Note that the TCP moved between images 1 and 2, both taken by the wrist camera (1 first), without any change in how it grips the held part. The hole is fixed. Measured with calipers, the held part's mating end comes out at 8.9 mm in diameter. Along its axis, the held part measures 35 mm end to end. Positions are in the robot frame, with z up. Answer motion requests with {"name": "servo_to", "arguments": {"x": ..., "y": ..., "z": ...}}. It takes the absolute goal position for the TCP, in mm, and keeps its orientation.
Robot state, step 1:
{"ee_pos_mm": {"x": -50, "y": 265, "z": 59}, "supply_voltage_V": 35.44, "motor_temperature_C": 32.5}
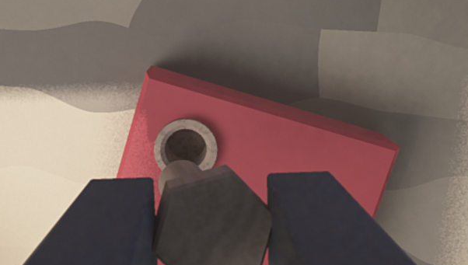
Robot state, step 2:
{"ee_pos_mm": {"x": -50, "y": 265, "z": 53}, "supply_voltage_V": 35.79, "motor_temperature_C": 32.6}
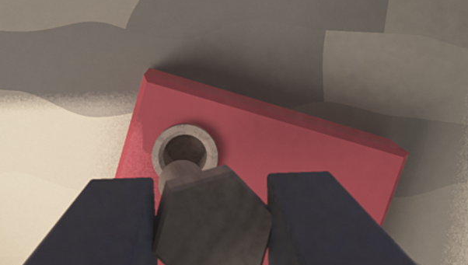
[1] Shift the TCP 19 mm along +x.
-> {"name": "servo_to", "arguments": {"x": -31, "y": 265, "z": 53}}

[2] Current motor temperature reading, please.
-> 32.6 C

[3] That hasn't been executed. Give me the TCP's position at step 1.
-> {"x": -50, "y": 265, "z": 59}

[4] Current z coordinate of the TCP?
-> 53
